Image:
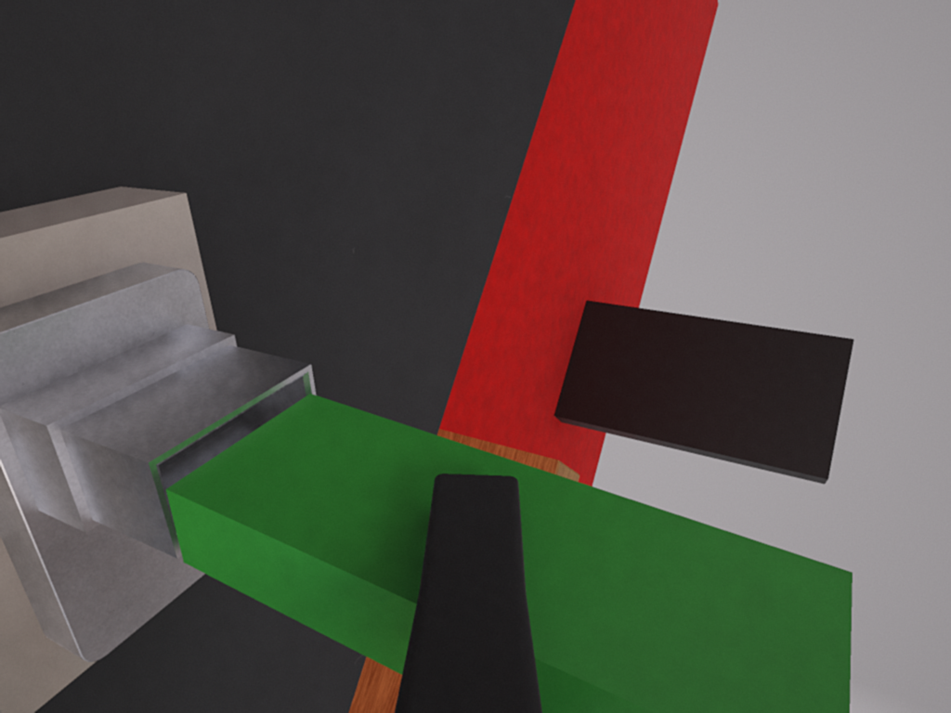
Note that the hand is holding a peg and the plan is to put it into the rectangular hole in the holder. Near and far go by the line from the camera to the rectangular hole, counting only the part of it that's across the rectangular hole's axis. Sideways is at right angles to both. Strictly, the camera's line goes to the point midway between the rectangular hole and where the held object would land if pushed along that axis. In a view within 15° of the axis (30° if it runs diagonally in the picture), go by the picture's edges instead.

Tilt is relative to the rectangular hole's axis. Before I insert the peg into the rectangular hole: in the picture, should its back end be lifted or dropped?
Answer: Lifted
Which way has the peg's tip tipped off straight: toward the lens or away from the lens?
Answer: Toward the lens, by 2.9°.
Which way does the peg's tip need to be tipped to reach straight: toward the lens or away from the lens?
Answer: Away from the lens, by 2.9°.
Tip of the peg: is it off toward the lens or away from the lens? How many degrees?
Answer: Toward the lens, 2.9°
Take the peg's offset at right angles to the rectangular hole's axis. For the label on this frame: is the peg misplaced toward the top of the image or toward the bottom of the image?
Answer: Bottom
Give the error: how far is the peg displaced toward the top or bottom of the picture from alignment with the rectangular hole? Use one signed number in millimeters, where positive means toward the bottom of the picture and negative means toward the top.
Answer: +3 mm
